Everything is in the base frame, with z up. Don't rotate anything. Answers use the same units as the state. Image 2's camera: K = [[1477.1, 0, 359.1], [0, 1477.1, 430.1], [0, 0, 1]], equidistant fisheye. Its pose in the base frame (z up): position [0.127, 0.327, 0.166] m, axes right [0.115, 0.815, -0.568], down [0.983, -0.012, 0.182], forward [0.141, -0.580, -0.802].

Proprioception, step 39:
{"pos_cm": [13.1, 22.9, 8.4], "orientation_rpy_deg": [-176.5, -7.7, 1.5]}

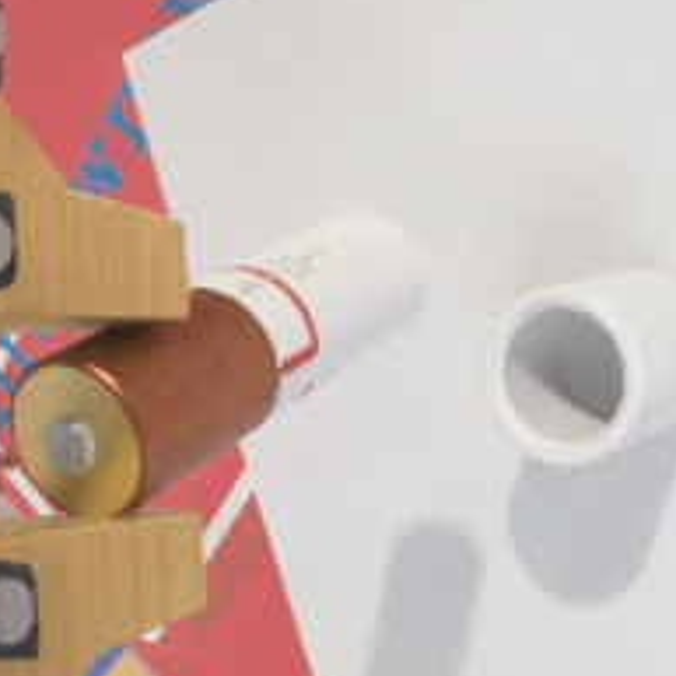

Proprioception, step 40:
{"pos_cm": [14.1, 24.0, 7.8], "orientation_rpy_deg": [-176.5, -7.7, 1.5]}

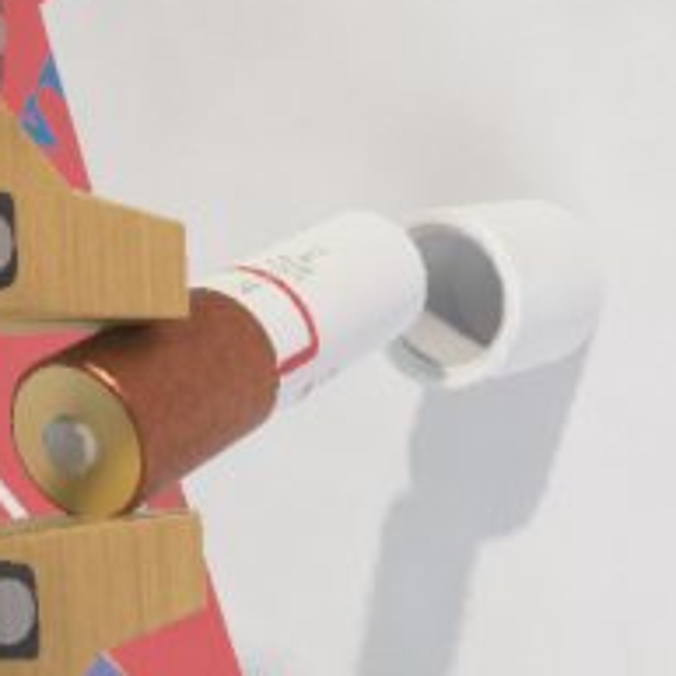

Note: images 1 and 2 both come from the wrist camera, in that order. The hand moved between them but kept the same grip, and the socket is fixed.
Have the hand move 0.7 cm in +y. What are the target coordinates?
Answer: [14.1, 24.7, 7.8]

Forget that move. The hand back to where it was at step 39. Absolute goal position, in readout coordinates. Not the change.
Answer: [13.1, 22.9, 8.4]

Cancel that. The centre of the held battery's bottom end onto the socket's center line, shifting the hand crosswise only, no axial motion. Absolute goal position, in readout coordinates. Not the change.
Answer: [14.5, 24.2, 7.8]
